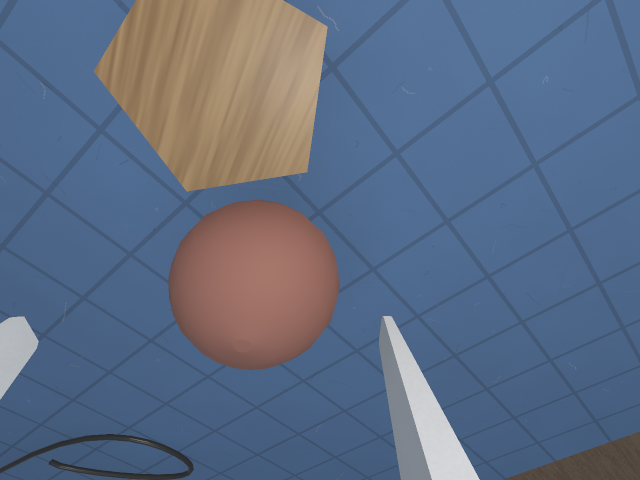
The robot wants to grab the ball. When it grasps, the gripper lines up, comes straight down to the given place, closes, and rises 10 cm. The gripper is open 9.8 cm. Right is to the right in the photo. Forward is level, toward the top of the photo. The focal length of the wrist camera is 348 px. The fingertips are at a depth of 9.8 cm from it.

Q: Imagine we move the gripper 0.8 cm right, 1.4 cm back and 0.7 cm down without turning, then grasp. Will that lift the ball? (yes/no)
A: no
